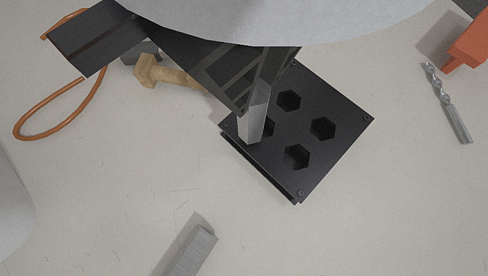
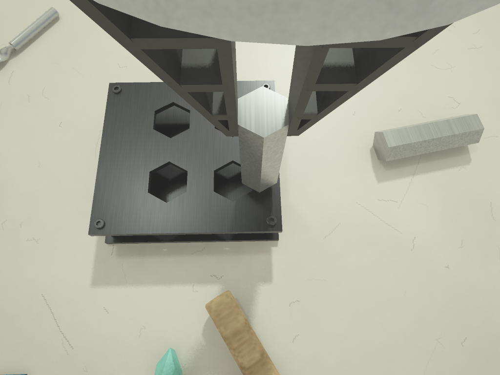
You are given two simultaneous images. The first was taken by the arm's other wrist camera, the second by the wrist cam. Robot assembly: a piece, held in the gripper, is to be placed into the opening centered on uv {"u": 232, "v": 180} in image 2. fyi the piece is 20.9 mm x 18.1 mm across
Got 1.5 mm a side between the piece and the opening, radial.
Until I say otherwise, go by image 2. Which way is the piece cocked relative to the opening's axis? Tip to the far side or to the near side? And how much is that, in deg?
far side, 1.1°
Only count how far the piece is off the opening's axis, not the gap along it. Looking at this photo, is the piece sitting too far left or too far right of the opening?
It's sitting too far right.
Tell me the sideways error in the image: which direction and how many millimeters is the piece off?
Right, 14.2 mm
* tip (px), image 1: (250, 132)
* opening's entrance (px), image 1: (262, 126)
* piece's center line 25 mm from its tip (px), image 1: (251, 119)
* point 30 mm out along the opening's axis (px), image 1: (265, 110)
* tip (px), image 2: (259, 173)
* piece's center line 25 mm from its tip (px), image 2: (260, 153)
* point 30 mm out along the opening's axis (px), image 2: (230, 157)
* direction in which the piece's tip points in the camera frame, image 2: [0.00, 0.32, 0.95]
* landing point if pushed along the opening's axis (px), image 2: (258, 180)
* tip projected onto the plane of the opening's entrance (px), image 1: (250, 137)
